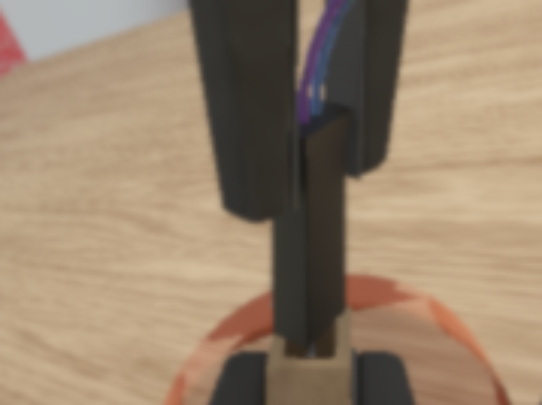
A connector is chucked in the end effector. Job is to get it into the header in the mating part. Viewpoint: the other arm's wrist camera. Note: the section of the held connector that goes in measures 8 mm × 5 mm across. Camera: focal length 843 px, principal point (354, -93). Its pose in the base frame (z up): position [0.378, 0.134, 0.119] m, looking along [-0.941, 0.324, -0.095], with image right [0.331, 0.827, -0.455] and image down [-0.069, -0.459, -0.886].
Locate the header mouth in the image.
(311, 335)
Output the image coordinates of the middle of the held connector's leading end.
(309, 323)
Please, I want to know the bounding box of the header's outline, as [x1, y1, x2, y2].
[281, 312, 338, 359]
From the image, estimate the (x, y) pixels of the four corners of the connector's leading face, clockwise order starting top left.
(270, 335), (310, 297), (347, 310), (308, 351)
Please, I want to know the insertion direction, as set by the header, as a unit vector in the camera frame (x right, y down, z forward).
[0.00, 1.00, 0.07]
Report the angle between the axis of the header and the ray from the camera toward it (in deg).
58.9 deg
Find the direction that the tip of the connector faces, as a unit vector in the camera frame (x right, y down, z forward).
[0.00, 0.99, 0.14]
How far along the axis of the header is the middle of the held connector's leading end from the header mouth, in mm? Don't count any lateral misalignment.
1.4 mm
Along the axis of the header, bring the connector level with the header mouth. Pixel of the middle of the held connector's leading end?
(309, 334)
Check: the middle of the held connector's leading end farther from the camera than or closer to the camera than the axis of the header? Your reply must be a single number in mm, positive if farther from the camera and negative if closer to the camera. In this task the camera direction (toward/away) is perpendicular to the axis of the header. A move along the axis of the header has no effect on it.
0.0
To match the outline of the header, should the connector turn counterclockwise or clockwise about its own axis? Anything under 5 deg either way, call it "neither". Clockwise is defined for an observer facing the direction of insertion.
Counterclockwise
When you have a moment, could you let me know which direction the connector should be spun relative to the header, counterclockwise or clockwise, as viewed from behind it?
Counterclockwise
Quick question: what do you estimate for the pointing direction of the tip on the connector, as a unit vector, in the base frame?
[-0.21, -0.41, -0.89]
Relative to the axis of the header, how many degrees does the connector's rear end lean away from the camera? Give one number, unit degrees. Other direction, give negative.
-4.1
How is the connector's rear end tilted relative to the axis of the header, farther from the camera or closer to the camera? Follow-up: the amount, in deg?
Closer, 4.1 deg
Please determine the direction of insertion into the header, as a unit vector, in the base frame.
[-0.14, -0.44, -0.89]
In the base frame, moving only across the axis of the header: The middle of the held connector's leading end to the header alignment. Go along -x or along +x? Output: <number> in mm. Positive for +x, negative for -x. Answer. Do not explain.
+0.1
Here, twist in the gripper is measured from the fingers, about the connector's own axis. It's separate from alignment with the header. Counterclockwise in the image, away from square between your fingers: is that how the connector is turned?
Yes
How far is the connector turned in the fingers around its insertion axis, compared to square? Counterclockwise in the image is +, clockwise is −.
8.7°
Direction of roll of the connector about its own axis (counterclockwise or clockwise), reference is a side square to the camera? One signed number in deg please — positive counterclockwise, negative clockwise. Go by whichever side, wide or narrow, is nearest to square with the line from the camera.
-33.3
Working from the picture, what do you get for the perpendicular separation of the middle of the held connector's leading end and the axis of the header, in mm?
0.2 mm
